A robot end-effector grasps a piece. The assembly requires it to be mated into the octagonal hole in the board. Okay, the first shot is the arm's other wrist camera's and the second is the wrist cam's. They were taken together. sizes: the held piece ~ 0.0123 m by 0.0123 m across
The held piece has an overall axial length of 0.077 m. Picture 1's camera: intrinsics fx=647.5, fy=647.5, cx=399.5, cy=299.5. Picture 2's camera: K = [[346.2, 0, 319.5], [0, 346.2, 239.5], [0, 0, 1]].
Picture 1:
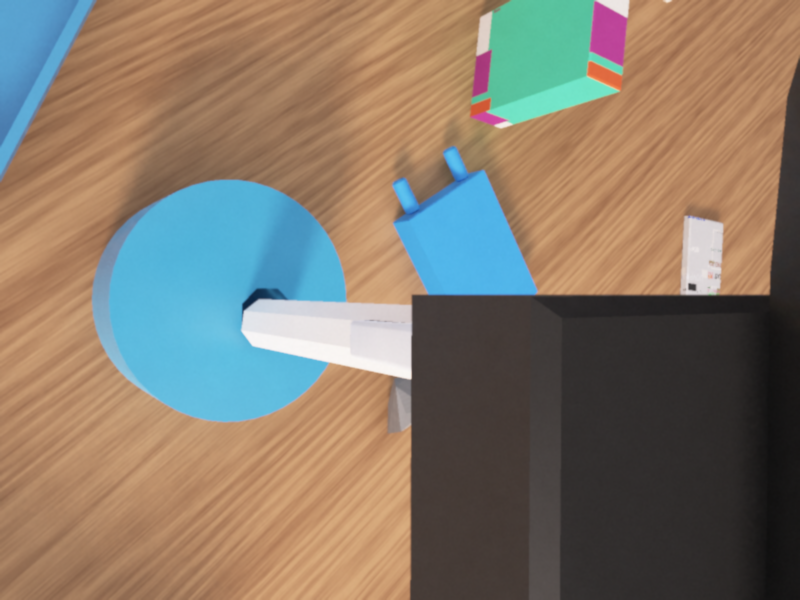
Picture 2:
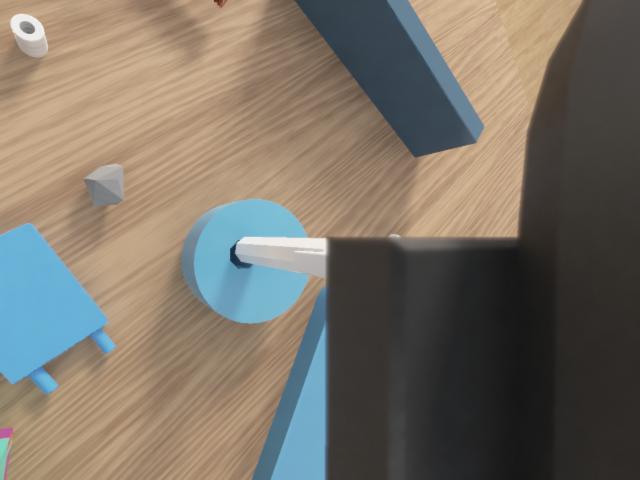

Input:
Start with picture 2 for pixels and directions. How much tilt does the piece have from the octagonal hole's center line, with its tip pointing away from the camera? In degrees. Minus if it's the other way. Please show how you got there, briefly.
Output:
Tip at (247, 249)
30 mm back along its center line: (273, 252)
If it were straight, that would be at (273, 252)
The difference has a component of 0.0 px closer to the camera
At about 2.15 px/mm, that's 0.0 / 2.15 = 0.0 mm
Its tail end leans asin(0.0 / 30) = 0° that way
Answer: 0

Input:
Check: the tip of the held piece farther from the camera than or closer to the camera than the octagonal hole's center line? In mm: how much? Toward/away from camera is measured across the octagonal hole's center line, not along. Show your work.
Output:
Picture 2: tip at (247, 249), octagonal hole at (243, 254)
Picture 1: tip at (265, 323), octagonal hole at (267, 314)
Let g be the gap along the axis, d the offset away from picture 2's camera, and s the offset downward in picture 2
s ≈ -2.5 mm
In picture 2 it looks 1.6 mm out along the axis: 0.35 g + 0.94 d + 0.02 s = 1.6
In picture 1 it looks -0.4 mm out along the axis: 0.36 g - 0.93 d + 0.03 s = -0.4
Solving: g = 1.9 mm, d = 1.1 mm
Answer: Farther, 1.1 mm

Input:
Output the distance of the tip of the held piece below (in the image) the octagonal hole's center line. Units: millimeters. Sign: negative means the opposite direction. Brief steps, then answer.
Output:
Tip at (247, 249), octagonal hole at (243, 254)
Gap along the axis ≈ 1.9 mm
Pushed straight in, it lands at (246, 249)
Its miss has a component of 4.9 px up in the image
Scale that way ≈ 2.0 px/mm
Offset = 4.9 / 2.0 = 2.4 mm
Answer: -2.4

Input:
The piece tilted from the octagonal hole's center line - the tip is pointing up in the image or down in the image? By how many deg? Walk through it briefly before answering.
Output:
Tip at (247, 249)
30 mm back along its center line: (273, 252)
If it were straight, that would be at (273, 252)
The difference has a component of 0.0 px down in the image
At about 2.36 px/mm, that's 0.0 / 2.36 = 0.0 mm
Its tail end leans asin(0.0 / 30) = 0° that way
Answer: 0 degrees
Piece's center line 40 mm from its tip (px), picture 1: (333, 332)
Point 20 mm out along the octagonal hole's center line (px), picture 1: (297, 317)
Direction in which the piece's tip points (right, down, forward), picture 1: [-0.54, -0.02, 0.84]
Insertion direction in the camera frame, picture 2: [-0.54, -0.02, 0.84]
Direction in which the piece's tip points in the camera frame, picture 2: [-0.54, -0.02, 0.84]
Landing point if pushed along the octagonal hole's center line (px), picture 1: (262, 323)
